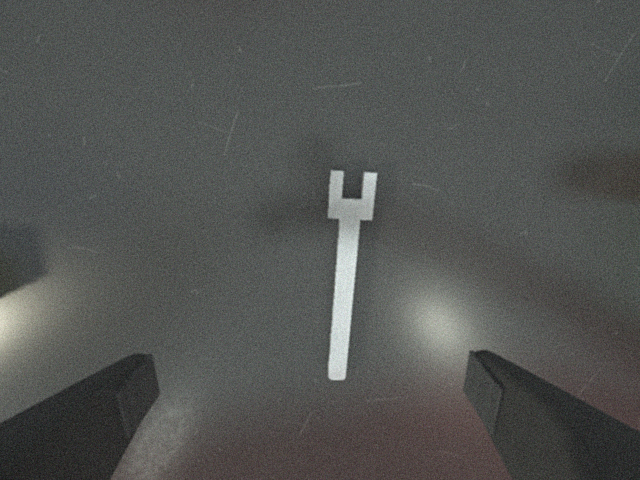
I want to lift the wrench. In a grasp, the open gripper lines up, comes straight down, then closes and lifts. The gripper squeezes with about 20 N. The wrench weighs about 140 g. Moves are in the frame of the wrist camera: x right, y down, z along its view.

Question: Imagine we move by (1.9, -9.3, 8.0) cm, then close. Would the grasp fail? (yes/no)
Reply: no
